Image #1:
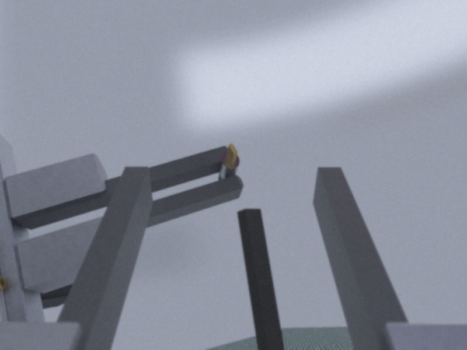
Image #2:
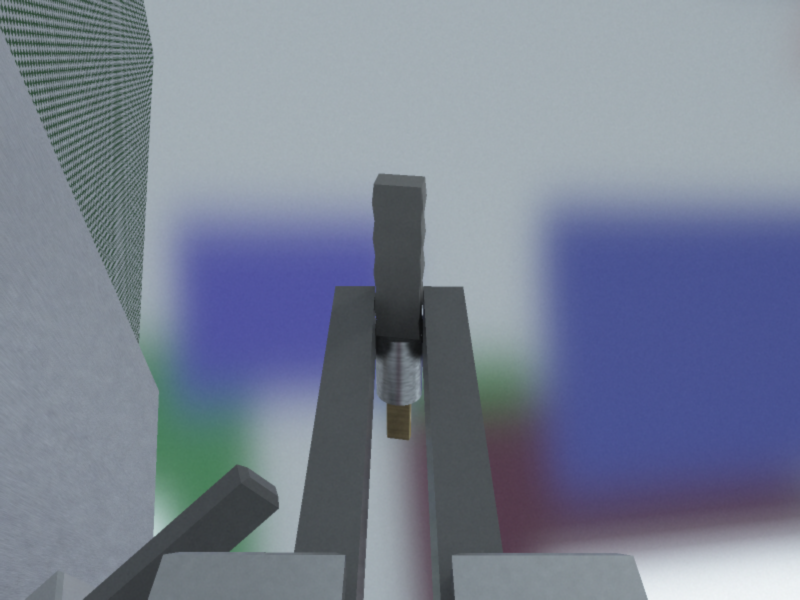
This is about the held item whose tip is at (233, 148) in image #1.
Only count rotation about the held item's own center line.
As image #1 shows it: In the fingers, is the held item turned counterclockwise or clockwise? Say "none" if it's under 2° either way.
counterclockwise

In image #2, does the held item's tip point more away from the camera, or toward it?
away
